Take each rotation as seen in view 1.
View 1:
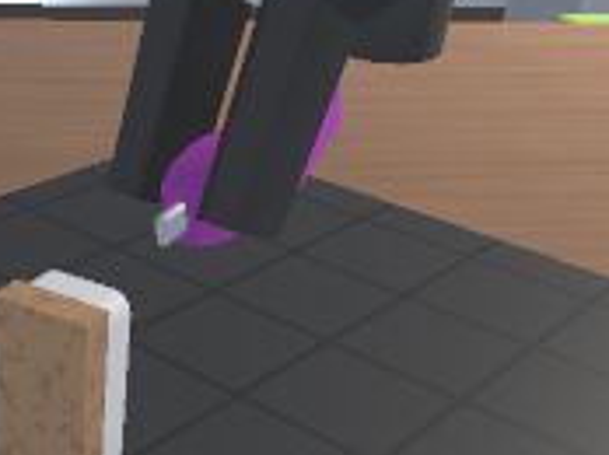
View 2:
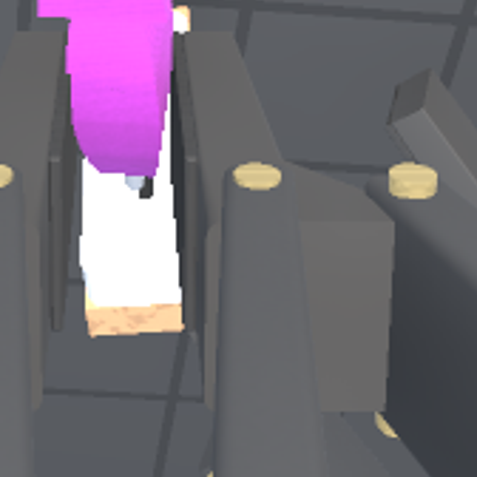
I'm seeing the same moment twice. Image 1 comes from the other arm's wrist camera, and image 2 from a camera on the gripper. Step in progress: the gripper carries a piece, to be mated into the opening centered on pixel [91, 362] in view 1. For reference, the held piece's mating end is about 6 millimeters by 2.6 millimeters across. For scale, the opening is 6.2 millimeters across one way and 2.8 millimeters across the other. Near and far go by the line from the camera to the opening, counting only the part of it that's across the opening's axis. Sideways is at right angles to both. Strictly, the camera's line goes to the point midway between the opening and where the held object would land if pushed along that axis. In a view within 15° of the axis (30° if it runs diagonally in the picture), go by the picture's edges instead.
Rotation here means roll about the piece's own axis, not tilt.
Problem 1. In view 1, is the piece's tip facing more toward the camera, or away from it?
toward
